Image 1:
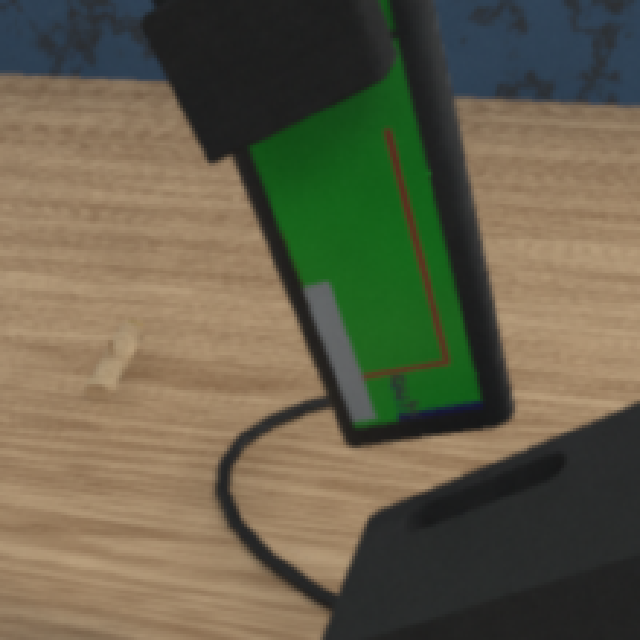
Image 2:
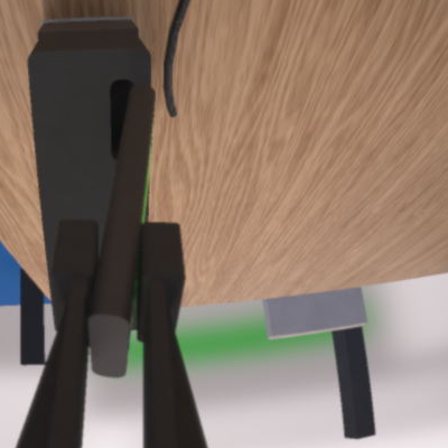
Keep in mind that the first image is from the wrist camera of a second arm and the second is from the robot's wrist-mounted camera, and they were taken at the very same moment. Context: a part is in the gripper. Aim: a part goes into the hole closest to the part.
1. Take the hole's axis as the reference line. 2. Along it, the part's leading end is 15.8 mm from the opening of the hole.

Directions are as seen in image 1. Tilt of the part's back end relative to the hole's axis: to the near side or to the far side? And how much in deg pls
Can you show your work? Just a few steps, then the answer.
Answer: If it were straight, the part would be seen about 70° from end-on
It's seen about 54° from end-on
Its back end leans 70 - 54 = 16° to the near side, so its tip points to the far side
=> 16° to the near side
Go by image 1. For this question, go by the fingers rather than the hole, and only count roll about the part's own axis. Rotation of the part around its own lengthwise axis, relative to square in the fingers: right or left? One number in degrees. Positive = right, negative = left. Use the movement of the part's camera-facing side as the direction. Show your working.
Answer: Across its tip, its midline runs from (345, 435) to (514, 410)
Square in the fingers, that would run from (345, 435) to (514, 410)
So it's rolled about 0°
=> 0
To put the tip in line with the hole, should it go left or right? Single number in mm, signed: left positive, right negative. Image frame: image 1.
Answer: -2.0
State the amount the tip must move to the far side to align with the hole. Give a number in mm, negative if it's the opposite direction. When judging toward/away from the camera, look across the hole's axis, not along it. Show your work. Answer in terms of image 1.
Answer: Image 1: tip at (426, 423), hole at (481, 493)
Image 2: tip at (141, 124), hole at (123, 121)
Let g be the gap along the axis, d the offset away from image 1's camera, and s the offset to the right in image 1
s ≈ -2.0 mm
In image 1 it looks 17.0 mm out along the axis: 0.9 g + 0.44 d = 17.0
In image 2 it looks 6.0 mm across the axis (right is positive): 0.98 d + 0.18 s = 6.0
Solving: g = 15.7 mm, d = 6.5 mm
=> -6.5
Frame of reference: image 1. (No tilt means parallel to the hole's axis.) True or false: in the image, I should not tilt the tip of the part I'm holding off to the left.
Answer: True
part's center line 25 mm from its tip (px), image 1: (391, 307)
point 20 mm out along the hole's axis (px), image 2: (127, 140)
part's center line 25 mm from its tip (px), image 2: (134, 171)
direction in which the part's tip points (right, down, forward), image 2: [0.13, -0.73, 0.67]
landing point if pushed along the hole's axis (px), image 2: (136, 110)
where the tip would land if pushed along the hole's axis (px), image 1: (464, 487)
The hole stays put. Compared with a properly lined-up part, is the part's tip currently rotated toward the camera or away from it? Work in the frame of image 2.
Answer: The tip is rotated 14° toward the camera.
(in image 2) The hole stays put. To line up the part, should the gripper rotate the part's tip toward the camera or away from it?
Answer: Rotate the tip 14° away from the camera.
